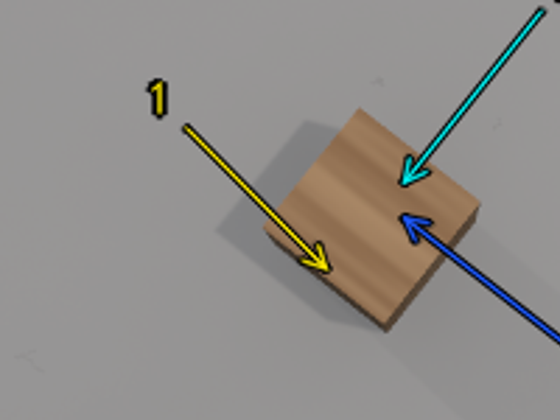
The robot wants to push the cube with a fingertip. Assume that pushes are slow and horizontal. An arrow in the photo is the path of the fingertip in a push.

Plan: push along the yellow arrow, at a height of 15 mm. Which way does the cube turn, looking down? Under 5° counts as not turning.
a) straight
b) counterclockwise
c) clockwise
b
